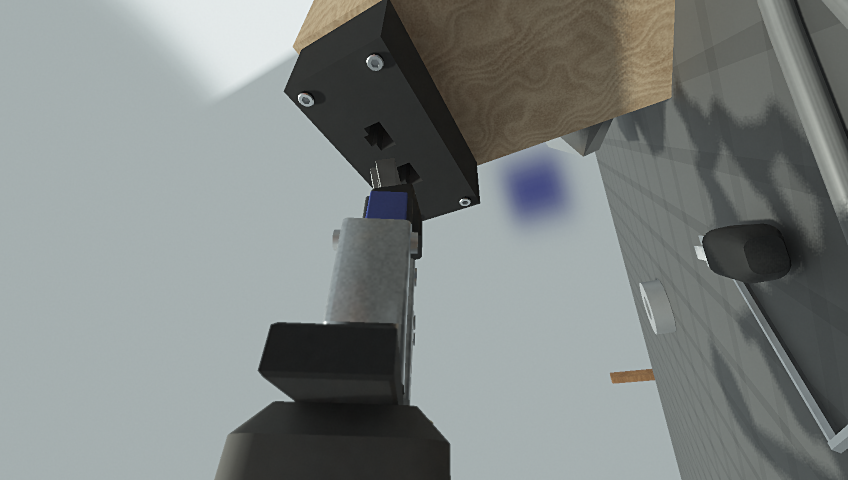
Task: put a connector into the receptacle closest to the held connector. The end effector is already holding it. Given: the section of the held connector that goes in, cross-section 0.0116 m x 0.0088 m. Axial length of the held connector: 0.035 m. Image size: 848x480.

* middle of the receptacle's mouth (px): x=380, y=136
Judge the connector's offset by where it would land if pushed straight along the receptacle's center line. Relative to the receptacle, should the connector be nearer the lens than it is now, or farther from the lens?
Nearer
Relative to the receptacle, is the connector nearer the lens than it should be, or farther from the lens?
Farther
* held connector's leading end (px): x=385, y=170
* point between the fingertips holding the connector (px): x=391, y=228
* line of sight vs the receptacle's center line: 40 degrees
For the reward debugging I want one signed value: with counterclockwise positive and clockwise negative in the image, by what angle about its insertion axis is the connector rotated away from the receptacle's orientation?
-30°
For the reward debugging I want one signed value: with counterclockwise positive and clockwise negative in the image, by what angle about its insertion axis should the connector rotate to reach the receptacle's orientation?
30°
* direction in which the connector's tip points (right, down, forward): [-0.22, -0.80, 0.56]
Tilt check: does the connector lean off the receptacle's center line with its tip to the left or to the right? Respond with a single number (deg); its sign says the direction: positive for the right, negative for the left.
-14
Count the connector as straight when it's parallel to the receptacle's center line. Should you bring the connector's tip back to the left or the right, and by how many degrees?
The right, 14°
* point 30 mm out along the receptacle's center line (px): x=371, y=195
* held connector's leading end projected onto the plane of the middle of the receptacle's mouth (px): x=389, y=141
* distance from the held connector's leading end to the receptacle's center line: 3.9 mm
